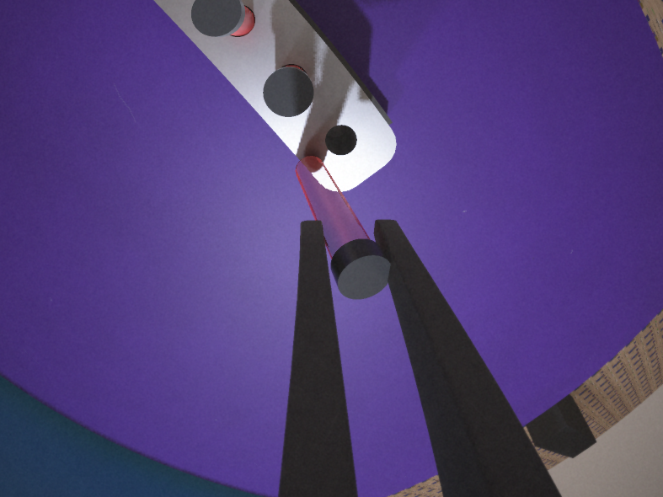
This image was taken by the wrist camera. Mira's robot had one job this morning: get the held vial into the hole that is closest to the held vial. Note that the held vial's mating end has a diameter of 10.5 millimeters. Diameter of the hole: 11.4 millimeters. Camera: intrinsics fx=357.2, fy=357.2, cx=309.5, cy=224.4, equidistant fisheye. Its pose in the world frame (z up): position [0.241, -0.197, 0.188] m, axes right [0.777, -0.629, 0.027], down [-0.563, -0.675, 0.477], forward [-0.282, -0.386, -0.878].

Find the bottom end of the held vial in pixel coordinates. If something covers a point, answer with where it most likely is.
[309, 168]
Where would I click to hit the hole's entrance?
[341, 140]
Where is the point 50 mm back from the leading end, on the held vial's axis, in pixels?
[352, 252]
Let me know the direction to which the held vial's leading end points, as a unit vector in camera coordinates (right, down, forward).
[-0.21, -0.53, 0.82]
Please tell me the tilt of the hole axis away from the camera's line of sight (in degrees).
16 degrees
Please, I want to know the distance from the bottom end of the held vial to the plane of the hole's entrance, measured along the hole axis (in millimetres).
3.1 mm
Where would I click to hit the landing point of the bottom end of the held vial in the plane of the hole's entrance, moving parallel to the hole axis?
[309, 165]
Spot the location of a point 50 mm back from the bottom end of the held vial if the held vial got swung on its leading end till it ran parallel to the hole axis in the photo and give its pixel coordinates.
[315, 242]
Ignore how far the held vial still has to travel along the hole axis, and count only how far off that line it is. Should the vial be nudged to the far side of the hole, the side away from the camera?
No
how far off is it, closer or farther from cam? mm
farther, 6.7 mm
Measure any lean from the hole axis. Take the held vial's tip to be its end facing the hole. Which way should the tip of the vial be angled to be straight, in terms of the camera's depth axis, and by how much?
Away from the camera, 6°
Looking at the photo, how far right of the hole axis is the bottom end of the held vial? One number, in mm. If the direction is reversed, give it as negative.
-13.1
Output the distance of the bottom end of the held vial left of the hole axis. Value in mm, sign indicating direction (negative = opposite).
13.1
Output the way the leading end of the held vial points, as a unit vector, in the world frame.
[-0.09, 0.17, -0.98]
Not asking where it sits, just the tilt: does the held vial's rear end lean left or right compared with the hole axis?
Right
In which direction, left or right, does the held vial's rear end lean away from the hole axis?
Right
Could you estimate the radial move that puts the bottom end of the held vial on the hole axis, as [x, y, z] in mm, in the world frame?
[14.8, 0.3, 0.0]
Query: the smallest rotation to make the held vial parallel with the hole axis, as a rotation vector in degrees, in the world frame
[-10, -5, 0]
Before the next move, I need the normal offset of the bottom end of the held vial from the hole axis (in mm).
14.8 mm
